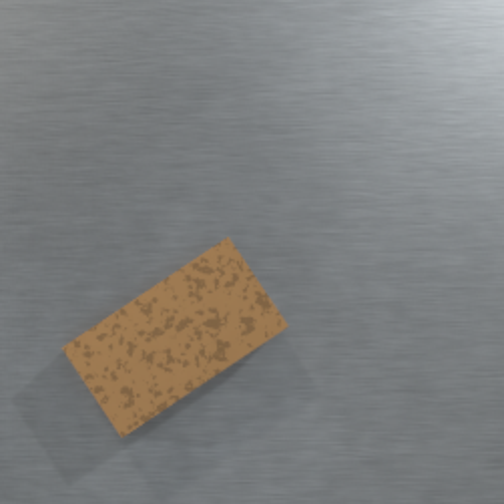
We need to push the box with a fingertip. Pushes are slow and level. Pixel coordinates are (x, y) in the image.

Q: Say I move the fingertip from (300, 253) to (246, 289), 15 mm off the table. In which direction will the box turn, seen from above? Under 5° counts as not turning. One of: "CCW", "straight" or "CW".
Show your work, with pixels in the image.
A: In the image, it goes mostly left.
The center of mass is at (173, 338).
The push's line passes through the center of mass.
Pushing left, through the center of mass, slides it with almost no turn.
Answer: straight
